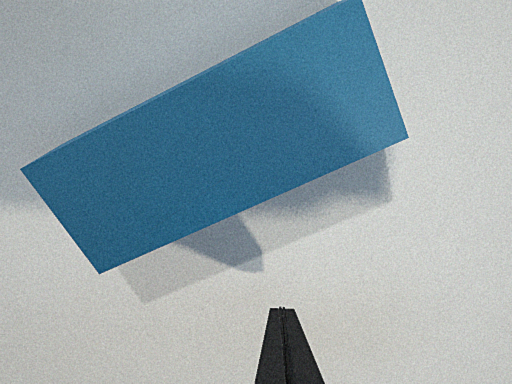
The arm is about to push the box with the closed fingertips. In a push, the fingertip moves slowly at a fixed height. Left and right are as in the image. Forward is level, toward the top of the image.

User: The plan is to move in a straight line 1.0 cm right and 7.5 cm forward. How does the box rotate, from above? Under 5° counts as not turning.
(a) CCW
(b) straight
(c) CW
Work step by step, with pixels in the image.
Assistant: The push goes from (281, 315) to (333, 34).
In the image, it goes mostly up.
The center of mass is at (216, 140).
The push's line passes right of the center of mass.
Pushing up, right of the center of mass, turns it counterclockwise.
Answer: a

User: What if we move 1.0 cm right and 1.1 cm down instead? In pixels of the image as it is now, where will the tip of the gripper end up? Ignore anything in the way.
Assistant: (309, 292)

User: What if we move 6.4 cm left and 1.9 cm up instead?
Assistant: (24, 366)
